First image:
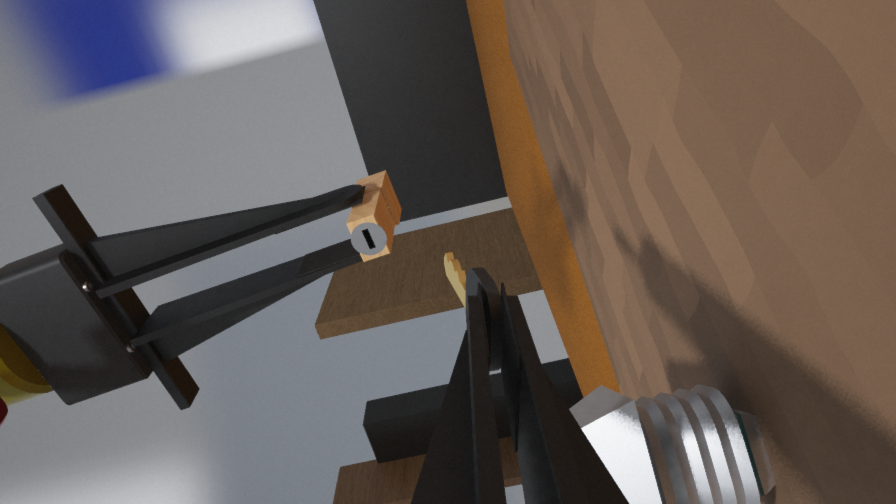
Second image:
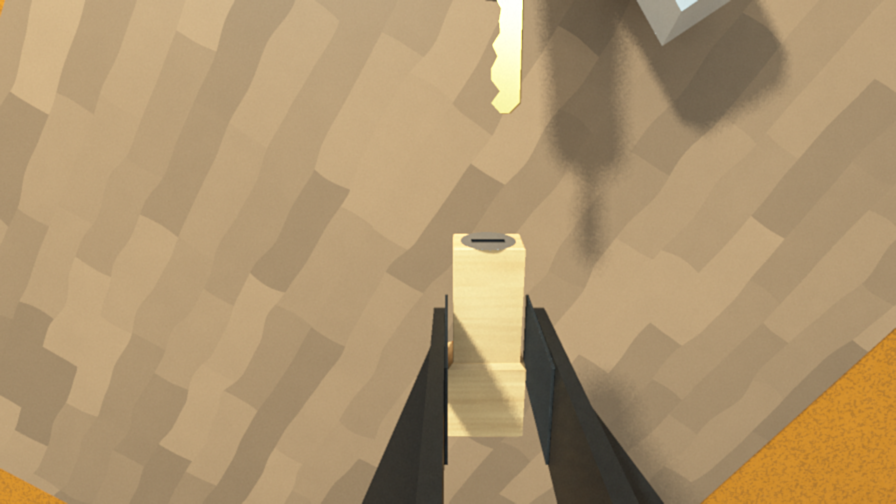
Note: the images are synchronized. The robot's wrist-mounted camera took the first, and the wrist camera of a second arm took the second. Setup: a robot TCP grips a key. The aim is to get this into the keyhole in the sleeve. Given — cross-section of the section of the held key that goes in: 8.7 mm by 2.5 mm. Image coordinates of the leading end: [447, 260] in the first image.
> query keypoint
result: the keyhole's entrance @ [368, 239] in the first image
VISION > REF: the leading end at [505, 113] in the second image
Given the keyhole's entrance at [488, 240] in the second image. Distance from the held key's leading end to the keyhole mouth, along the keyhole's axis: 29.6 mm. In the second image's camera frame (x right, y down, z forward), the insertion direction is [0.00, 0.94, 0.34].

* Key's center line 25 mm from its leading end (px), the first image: [464, 288]
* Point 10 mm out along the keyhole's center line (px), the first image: [366, 249]
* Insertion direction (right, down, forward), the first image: [-0.03, -0.42, 0.91]
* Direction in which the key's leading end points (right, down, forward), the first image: [-0.22, -0.35, 0.91]
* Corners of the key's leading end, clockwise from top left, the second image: [500, 113], [509, 112], [510, 113], [502, 113]
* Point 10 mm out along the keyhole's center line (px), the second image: [489, 204]
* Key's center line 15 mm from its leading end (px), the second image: [506, 61]
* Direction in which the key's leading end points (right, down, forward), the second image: [-0.01, 0.99, 0.15]
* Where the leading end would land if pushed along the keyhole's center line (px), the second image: [502, 209]
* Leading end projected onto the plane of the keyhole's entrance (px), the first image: [445, 229]
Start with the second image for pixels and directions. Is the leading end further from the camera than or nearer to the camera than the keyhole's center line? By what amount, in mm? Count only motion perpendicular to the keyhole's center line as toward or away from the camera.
31 mm further
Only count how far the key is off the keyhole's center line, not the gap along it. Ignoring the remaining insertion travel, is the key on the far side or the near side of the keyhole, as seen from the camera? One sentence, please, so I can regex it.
It is on the far side.
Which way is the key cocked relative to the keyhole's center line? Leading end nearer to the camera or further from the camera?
Nearer
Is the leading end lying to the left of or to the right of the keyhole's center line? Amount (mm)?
4 mm right
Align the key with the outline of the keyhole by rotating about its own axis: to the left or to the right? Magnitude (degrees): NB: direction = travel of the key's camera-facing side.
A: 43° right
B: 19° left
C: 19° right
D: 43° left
C
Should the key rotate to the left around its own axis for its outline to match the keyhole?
No
